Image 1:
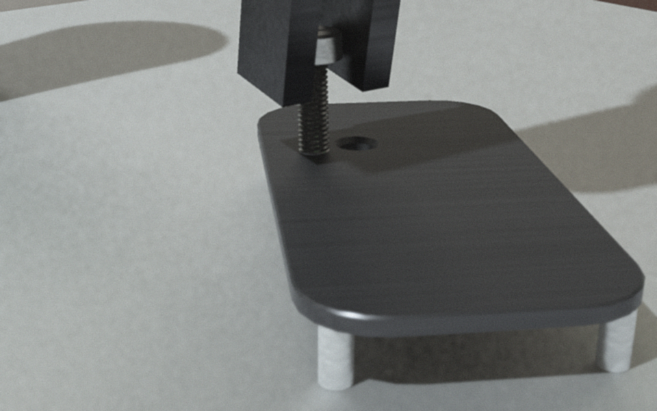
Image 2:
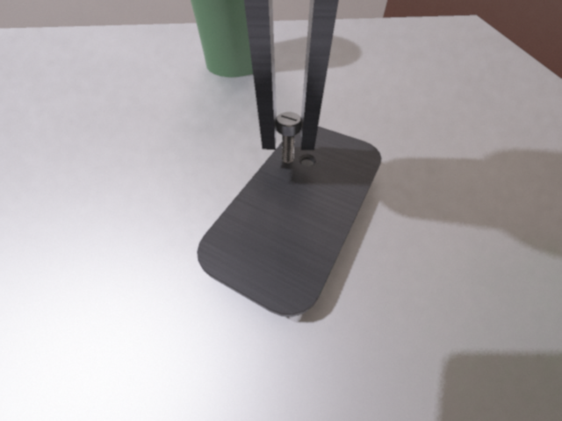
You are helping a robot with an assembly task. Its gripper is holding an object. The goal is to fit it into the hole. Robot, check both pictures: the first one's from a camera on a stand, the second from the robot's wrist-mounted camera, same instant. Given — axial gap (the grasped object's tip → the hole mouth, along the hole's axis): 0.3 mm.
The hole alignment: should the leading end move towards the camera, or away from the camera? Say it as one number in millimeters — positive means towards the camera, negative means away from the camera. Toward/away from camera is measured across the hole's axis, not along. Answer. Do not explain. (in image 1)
-5.7

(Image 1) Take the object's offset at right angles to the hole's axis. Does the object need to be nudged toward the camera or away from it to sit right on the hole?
Away from it

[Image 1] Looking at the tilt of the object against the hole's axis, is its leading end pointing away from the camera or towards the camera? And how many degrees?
2.2° towards
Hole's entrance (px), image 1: [356, 143]
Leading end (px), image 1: [314, 151]
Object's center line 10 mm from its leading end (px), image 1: [313, 100]
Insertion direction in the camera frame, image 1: [0.00, 0.93, 0.37]
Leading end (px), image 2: [287, 159]
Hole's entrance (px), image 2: [307, 160]
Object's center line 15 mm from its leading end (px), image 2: [288, 133]
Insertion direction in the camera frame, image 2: [0.00, 0.58, 0.81]
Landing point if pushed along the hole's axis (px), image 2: [287, 159]
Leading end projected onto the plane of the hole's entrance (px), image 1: [314, 152]
